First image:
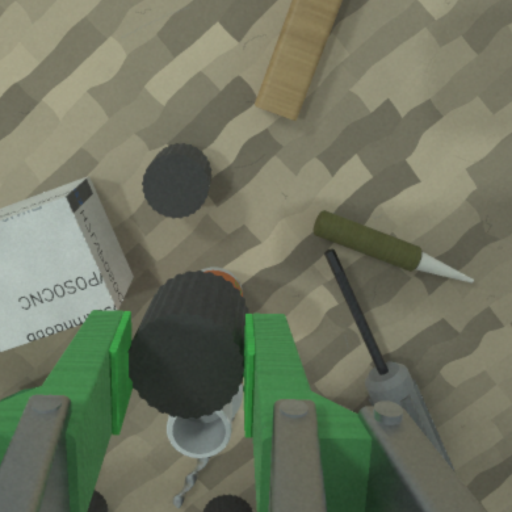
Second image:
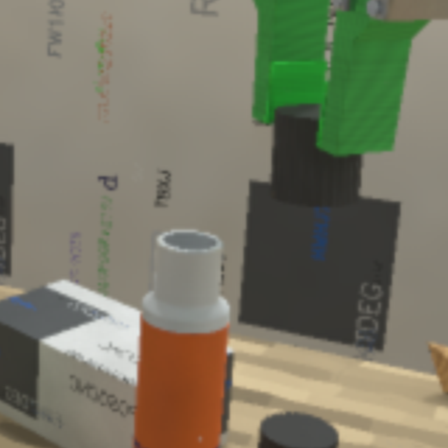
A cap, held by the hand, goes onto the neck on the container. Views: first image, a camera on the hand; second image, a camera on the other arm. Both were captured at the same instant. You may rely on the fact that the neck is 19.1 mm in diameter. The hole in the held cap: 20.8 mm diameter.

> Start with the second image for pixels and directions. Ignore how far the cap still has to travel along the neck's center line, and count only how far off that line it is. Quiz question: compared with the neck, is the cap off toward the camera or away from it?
Away from it

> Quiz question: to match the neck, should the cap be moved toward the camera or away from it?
Toward it

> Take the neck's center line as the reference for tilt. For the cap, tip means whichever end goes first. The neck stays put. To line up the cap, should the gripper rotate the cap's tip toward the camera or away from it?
Rotate the tip 2.6° away from the camera.

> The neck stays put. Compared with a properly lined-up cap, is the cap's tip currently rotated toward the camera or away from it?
The tip is rotated 2.6° toward the camera.
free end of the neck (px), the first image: (198, 431)
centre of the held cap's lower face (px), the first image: (199, 317)
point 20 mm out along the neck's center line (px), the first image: (193, 476)
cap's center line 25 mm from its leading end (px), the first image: (185, 365)
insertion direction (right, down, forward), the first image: [0.01, -0.28, 0.96]
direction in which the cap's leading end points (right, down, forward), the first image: [0.07, -0.28, 0.96]
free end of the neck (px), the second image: (190, 241)
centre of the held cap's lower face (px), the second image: (314, 196)
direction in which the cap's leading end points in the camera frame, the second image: [0.00, 0.97, 0.22]
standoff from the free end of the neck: 10.0 mm
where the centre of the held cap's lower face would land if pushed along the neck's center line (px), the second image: (311, 228)
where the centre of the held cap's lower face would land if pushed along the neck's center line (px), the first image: (201, 302)

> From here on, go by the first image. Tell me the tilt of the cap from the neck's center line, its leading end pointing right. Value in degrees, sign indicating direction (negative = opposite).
3.2

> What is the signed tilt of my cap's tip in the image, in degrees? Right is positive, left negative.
3.2°
